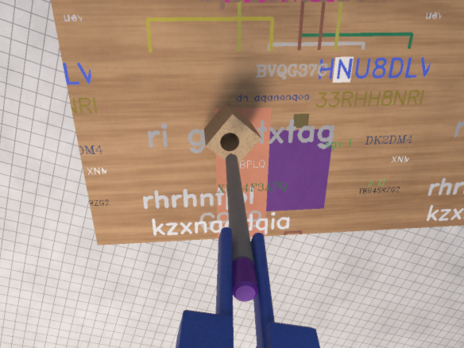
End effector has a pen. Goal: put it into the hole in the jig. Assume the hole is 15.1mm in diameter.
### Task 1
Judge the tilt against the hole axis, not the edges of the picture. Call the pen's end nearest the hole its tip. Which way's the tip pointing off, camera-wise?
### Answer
Away from the camera.
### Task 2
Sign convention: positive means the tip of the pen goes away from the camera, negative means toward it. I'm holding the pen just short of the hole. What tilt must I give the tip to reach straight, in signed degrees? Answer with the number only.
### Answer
-2
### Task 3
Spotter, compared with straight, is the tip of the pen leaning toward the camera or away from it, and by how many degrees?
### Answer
Away from the camera, 2°
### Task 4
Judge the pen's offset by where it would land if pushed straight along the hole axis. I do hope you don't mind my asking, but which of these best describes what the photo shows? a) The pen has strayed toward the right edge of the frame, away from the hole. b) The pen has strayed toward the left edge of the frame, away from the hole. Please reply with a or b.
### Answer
b
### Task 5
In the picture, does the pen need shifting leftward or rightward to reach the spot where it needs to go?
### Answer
It needs shifting rightward.
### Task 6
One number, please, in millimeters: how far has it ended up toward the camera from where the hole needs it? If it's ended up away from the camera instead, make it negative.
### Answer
-3.3 mm
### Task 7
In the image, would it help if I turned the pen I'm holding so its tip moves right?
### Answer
No
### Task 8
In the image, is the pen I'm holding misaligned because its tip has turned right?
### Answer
Yes
